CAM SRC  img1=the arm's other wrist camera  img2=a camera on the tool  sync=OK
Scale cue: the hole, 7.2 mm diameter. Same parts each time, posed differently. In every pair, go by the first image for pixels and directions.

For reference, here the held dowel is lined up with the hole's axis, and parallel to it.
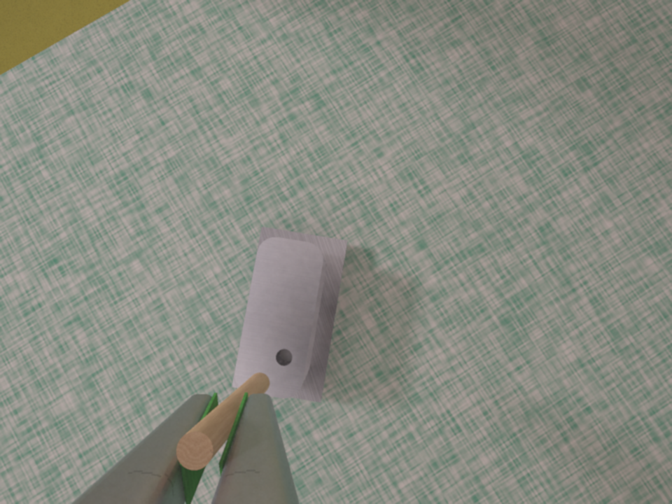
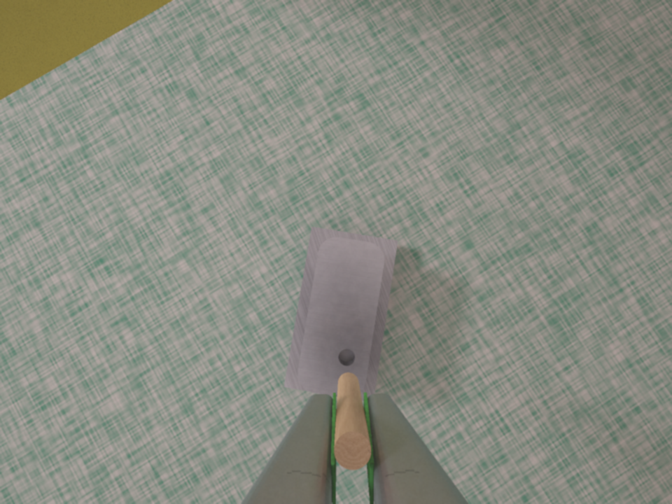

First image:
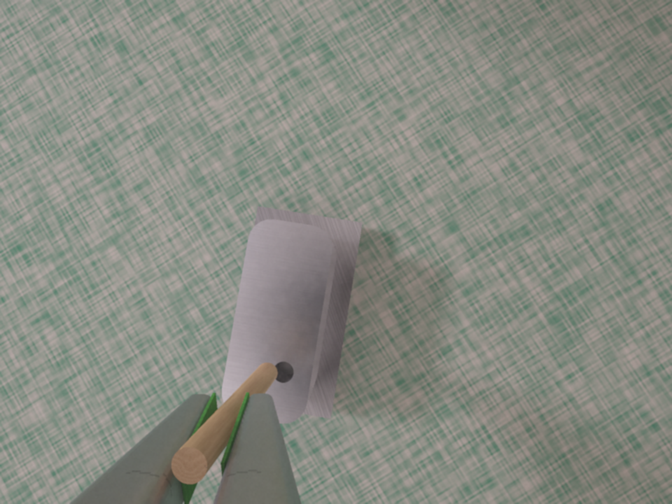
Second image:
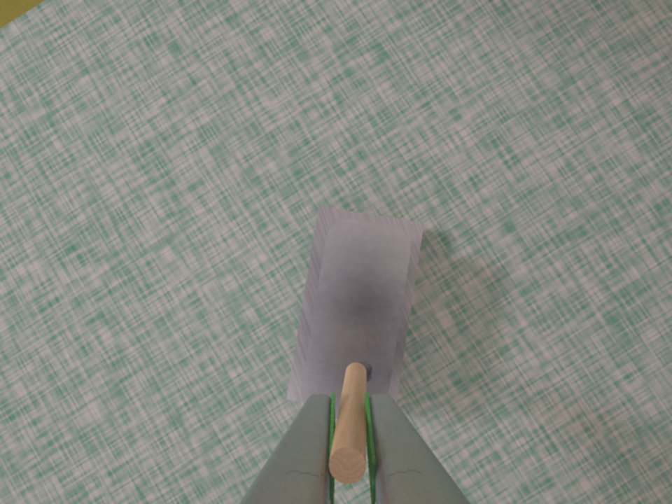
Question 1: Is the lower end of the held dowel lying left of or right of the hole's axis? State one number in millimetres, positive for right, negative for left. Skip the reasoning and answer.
-2.3
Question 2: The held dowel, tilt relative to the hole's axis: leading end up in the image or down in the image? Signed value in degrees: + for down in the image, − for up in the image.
-3
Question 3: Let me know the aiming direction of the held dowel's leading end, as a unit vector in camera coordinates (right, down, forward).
[0.07, 0.00, 1.00]

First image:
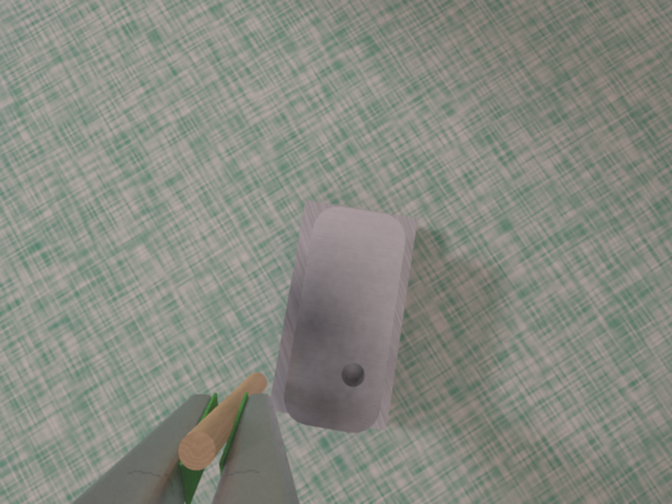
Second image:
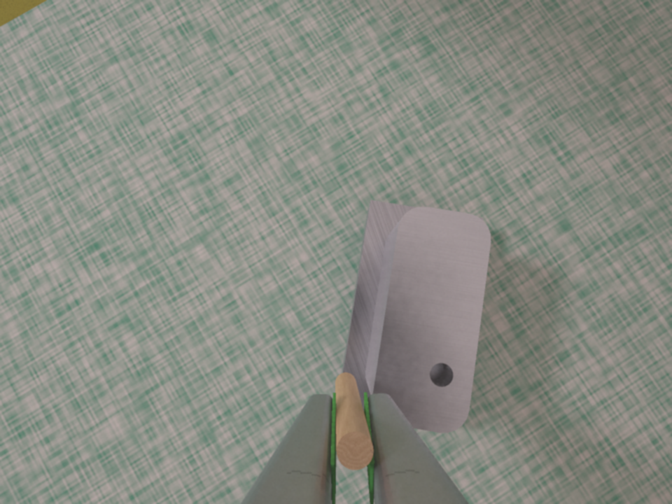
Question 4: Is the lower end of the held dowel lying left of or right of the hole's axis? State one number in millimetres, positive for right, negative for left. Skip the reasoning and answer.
-29.5
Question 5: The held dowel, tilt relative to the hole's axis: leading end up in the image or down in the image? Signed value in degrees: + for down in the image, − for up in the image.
0
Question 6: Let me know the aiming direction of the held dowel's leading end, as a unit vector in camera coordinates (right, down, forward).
[-0.01, 0.10, 0.99]

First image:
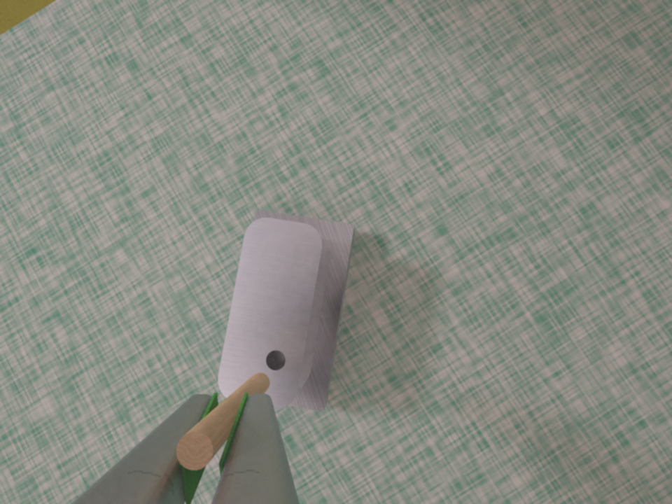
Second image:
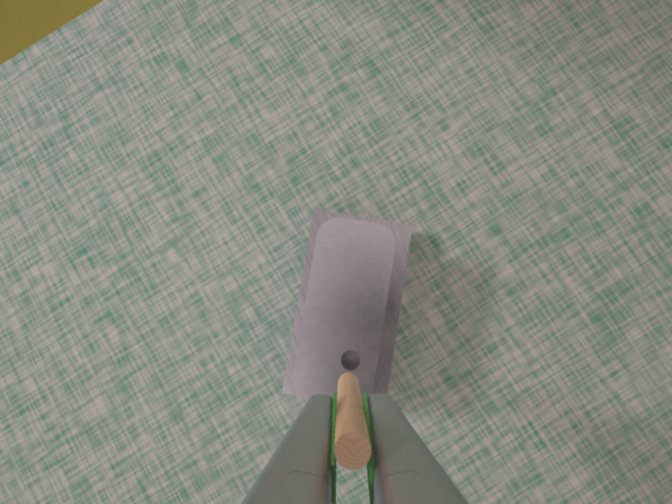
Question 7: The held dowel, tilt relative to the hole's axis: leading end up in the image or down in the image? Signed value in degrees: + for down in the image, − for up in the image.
0
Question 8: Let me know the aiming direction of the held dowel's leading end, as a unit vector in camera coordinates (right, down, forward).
[0.02, 0.11, 0.99]

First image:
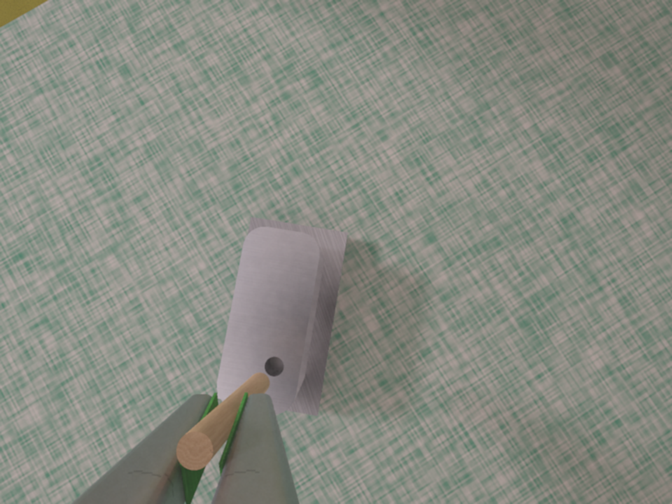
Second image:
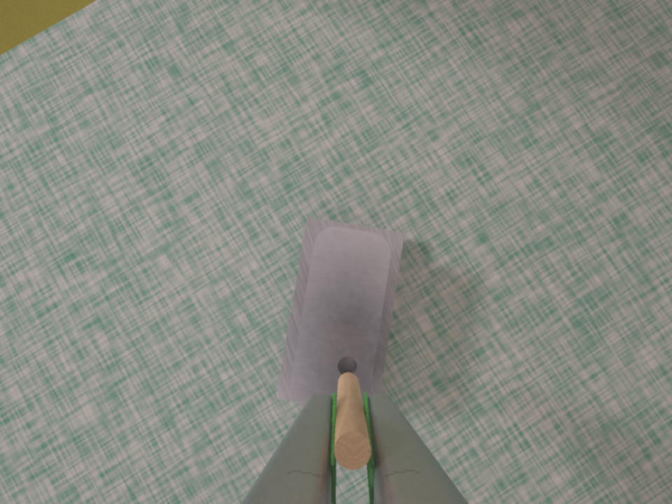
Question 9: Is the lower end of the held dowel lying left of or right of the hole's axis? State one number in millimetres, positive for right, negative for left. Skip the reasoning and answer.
0.0
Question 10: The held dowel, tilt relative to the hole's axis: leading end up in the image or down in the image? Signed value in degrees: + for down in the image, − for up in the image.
0
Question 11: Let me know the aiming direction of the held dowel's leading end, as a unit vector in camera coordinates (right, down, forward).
[0.02, 0.11, 0.99]

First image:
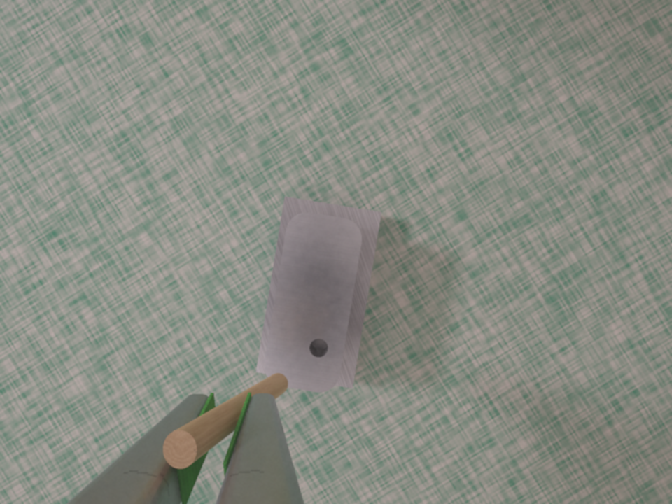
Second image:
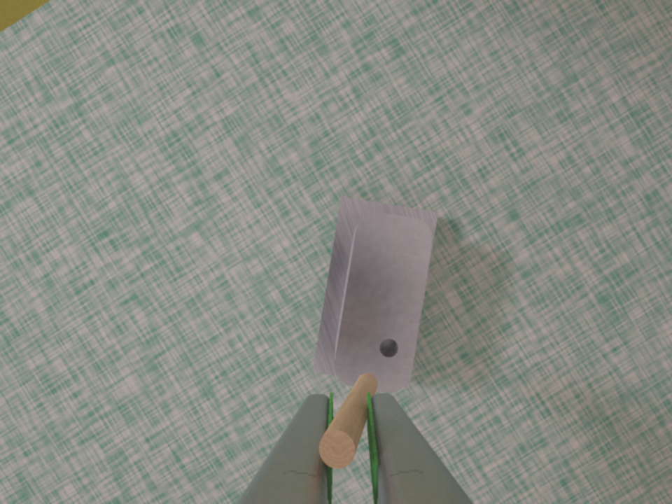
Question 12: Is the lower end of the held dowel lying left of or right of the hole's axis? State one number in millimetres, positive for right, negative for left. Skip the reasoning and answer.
-10.4
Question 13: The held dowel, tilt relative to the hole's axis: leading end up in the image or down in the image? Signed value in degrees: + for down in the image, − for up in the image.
+6
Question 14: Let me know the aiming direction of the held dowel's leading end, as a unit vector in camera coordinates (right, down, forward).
[0.17, 0.11, 0.98]
